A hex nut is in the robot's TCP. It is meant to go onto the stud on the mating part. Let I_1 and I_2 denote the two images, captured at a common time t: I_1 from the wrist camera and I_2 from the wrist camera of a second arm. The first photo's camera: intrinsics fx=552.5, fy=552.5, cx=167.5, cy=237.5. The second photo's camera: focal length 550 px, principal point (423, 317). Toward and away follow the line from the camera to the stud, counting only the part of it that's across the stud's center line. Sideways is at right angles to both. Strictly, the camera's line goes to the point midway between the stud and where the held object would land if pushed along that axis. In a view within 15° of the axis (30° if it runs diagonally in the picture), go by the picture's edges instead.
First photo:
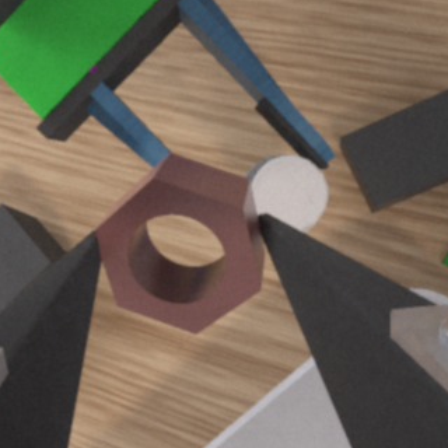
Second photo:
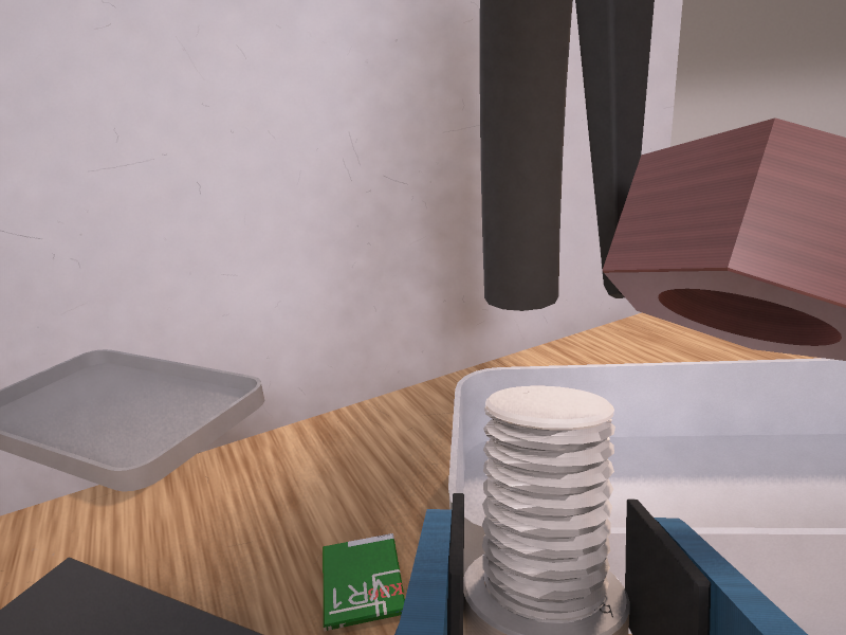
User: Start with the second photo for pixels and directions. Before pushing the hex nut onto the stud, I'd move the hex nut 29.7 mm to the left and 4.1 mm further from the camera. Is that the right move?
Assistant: No. Tilt the hex nut's back end 14° to the left and 19° nearer to the camera, pivoting on its leading end. Then make that move, and guide it straight on.
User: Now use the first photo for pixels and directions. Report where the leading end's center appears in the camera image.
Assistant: (190, 227)
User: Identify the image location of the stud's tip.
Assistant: (289, 194)
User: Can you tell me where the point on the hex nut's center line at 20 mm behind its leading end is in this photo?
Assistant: (176, 260)
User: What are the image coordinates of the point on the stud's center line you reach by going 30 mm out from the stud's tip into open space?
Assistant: (298, 190)
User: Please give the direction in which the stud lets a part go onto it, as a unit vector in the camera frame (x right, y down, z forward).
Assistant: [0.14, -0.05, 0.99]
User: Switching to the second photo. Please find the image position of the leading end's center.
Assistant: (742, 318)
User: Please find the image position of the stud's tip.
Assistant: (548, 400)
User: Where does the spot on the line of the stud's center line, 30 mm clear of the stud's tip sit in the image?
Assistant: (552, 236)
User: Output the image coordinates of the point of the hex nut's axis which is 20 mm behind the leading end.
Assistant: (779, 198)
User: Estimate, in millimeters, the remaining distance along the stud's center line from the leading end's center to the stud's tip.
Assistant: 17.2 mm
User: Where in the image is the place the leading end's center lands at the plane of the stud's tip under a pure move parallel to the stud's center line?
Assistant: (734, 426)
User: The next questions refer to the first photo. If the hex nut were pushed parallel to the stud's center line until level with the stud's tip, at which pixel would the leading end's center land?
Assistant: (195, 225)
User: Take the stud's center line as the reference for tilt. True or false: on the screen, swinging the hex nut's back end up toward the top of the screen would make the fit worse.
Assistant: False
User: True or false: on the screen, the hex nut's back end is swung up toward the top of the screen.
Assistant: False
